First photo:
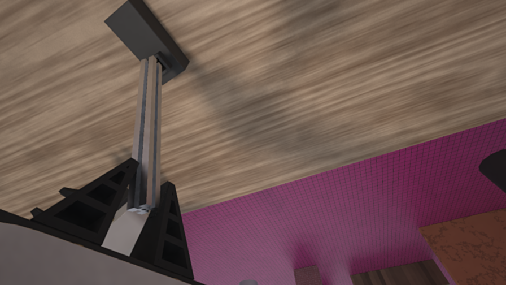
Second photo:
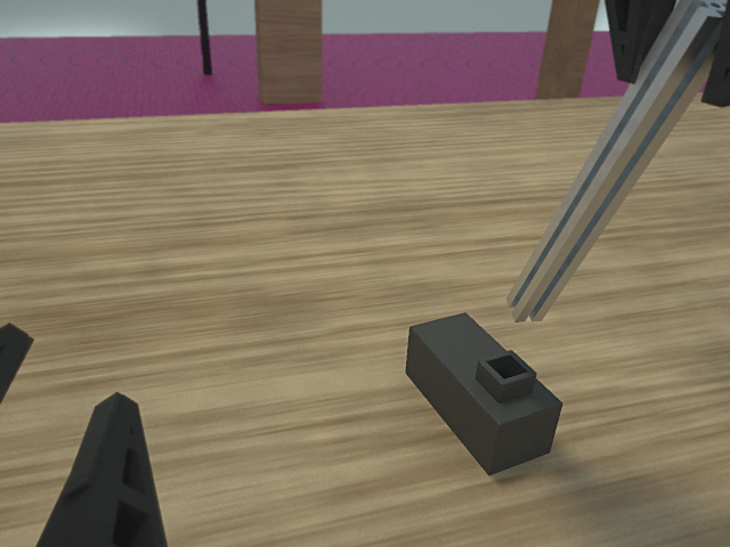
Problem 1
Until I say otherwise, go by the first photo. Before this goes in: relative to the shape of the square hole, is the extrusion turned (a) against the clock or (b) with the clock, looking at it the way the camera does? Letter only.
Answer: b

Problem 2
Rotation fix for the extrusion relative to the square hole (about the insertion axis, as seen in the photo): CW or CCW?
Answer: CCW

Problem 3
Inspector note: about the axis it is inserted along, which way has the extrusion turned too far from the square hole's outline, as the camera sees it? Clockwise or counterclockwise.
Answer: clockwise

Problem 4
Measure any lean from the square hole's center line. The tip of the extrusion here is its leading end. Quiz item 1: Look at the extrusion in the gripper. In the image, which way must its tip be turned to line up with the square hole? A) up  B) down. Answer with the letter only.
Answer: B

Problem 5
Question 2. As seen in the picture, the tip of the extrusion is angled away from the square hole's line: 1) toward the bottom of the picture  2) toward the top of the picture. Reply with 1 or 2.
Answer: 2

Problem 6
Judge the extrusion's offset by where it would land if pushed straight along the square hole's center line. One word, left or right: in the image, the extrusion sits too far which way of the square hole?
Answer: right

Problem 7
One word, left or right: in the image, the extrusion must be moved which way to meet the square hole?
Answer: left

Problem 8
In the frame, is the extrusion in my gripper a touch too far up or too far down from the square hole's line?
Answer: up

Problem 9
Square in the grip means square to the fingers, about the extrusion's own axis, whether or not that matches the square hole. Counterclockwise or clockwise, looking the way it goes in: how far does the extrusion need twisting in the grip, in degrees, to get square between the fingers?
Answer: counterclockwise, 21 degrees

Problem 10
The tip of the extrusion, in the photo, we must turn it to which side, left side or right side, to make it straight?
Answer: right

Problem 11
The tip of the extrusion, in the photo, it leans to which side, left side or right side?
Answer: left

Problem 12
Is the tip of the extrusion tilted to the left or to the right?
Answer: The tip is tilted to the left.
